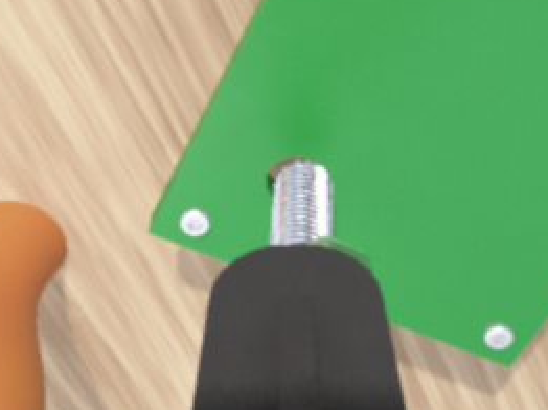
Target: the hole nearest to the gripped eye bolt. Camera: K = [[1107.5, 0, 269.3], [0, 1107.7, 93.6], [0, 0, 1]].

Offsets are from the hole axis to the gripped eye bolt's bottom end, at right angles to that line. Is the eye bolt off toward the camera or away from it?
toward

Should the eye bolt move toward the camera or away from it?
away

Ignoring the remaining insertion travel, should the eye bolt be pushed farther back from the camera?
Yes.

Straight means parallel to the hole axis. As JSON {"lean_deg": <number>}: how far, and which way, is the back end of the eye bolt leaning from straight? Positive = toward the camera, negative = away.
{"lean_deg": 4}

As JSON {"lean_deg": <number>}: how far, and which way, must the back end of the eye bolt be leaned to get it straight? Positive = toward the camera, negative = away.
{"lean_deg": -4}

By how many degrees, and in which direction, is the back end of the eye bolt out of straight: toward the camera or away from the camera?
4°, toward the camera

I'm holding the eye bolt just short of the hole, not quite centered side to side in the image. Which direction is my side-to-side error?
Rightward.

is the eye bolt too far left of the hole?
no

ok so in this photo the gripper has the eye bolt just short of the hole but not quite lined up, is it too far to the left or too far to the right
too far to the right
